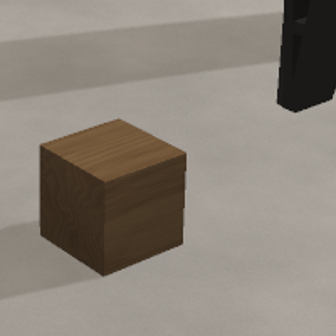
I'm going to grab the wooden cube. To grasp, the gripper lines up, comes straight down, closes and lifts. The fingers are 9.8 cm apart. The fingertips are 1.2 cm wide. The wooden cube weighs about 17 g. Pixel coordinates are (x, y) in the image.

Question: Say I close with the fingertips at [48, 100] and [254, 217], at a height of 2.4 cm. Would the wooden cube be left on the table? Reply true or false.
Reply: false
